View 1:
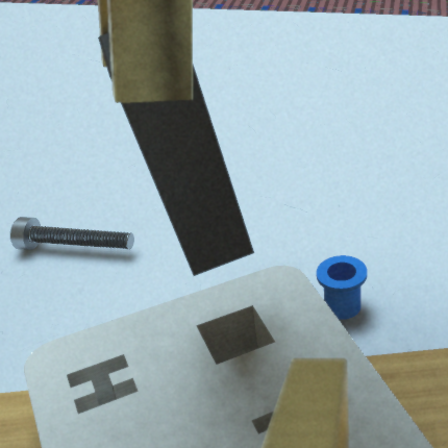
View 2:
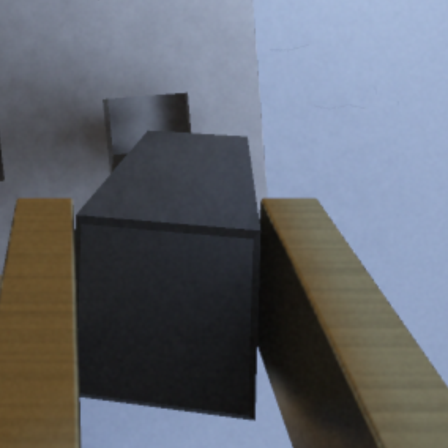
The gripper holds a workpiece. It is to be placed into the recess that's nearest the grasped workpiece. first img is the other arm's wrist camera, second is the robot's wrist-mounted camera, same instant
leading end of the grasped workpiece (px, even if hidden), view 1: (217, 245)
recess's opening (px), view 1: (235, 333)
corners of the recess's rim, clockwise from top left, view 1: (196, 325), (252, 305), (275, 342), (216, 364)
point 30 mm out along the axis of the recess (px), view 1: (226, 270)
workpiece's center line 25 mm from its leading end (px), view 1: (198, 194)
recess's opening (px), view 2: (148, 136)
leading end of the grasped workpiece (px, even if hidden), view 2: (195, 182)
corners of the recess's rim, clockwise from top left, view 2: (102, 99), (187, 92), (194, 174), (110, 180)
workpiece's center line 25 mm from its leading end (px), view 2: (189, 206)
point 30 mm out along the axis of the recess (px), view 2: (150, 176)
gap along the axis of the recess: 33.9 mm
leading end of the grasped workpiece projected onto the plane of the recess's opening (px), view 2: (186, 135)
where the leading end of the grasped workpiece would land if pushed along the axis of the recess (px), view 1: (227, 316)

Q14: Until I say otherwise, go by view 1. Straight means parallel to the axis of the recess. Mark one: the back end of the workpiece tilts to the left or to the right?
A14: left

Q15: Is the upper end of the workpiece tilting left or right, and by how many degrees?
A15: Left, 8 degrees

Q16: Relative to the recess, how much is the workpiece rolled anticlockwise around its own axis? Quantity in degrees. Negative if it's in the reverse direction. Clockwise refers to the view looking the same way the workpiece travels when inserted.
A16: -7

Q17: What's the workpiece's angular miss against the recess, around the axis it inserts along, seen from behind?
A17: 7 degrees clockwise

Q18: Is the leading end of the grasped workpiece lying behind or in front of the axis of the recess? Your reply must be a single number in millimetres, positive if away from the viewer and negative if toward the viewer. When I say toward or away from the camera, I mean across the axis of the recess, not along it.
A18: 9.7

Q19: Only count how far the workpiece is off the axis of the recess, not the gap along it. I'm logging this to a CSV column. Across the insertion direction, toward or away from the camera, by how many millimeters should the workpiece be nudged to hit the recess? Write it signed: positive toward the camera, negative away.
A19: 9.7

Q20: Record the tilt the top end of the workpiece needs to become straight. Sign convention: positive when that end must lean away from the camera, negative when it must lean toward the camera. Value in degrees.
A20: 8°

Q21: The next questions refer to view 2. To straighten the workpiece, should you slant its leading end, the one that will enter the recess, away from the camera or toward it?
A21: toward

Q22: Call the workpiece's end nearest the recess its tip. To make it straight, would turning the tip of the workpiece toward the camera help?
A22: Yes
